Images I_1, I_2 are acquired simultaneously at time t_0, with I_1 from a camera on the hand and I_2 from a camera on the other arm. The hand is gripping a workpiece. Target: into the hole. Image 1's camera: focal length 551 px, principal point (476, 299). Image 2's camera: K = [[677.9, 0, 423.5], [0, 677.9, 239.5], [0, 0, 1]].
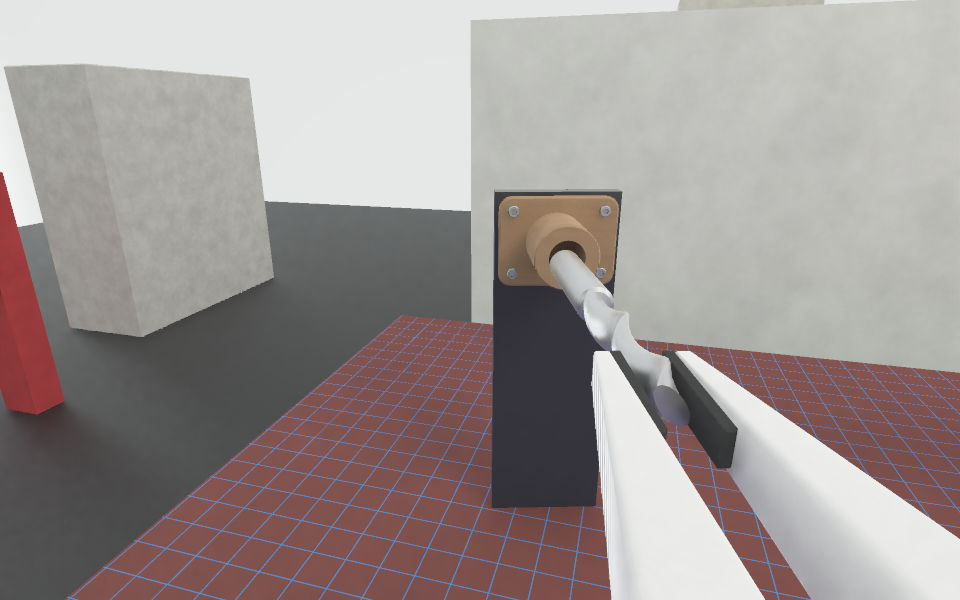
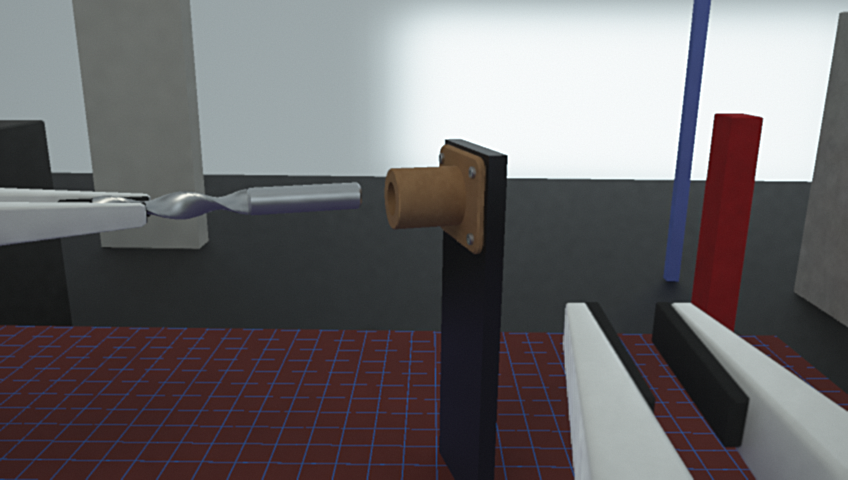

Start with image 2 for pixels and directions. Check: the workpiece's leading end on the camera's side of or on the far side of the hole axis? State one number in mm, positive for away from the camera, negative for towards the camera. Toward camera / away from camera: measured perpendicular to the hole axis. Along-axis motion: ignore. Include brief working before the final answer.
Image 2: leading end at (359, 195), hole at (391, 199)
Image 1: leading end at (564, 263), hole at (567, 258)
Let g be the gap along the axis, d the offset away from image 2's camera, and s the offset downward in image 2
s ≈ -1.9 mm
In image 2 it looks 11.7 mm out along the axis: 0.97 g + 0.24 d = 11.7
In image 1 it looks -1.8 mm across the axis (right is positive): -0.91 d - 0.42 s = -1.8
Solving: g = 11.4 mm, d = 2.9 mm
Answer: 2.9
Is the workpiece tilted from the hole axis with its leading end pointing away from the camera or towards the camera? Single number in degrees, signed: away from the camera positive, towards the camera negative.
1
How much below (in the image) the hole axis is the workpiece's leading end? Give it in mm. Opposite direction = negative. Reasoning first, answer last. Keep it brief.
Leading end at (359, 195), hole at (391, 199)
Gap along the axis ≈ 11.4 mm
Pushed straight in, it lands at (389, 194)
Its miss has a component of 5.1 px up in the image
Scale that way ≈ 2.68 px/mm
Offset = 5.1 / 2.68 = 1.9 mm
Answer: -1.9
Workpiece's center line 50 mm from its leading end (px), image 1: (606, 320)
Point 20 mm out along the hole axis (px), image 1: (579, 275)
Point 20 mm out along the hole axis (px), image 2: (338, 201)
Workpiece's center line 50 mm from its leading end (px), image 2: (219, 203)
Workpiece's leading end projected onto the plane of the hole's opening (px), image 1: (558, 255)
